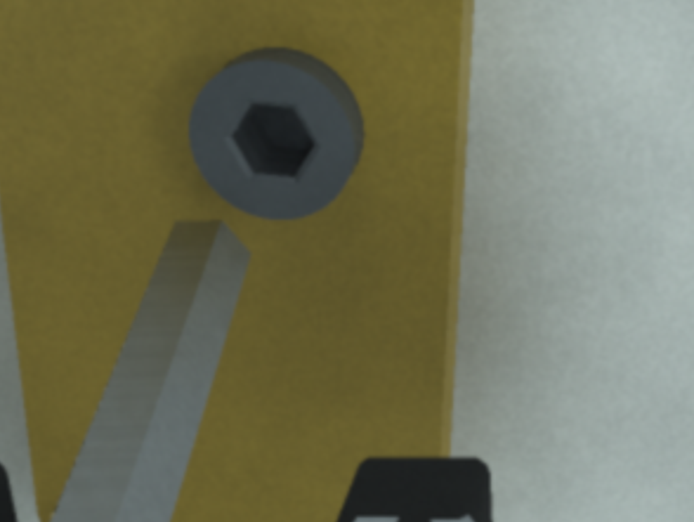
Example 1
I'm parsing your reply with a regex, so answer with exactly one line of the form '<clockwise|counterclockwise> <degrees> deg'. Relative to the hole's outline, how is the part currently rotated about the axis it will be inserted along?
counterclockwise 6 deg
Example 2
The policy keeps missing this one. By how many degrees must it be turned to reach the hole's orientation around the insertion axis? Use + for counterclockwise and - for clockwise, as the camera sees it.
-6°
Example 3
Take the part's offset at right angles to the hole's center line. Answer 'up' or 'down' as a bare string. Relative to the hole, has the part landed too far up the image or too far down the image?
down
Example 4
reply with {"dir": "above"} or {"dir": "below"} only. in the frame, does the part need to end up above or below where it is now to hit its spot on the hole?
{"dir": "above"}
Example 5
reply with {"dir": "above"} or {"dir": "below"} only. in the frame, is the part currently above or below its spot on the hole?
{"dir": "below"}
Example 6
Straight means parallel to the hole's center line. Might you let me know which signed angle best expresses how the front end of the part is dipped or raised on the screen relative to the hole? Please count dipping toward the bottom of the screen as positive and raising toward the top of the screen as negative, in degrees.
-9°
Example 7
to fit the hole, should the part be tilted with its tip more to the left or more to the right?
right
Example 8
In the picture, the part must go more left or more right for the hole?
More right
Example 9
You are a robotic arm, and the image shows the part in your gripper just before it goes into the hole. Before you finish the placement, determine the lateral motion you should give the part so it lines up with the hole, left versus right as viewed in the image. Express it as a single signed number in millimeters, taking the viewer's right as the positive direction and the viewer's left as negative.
+2.1 mm
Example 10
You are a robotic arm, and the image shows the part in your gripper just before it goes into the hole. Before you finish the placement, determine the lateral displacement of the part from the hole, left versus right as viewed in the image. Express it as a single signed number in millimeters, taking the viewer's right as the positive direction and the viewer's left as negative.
-2.1 mm
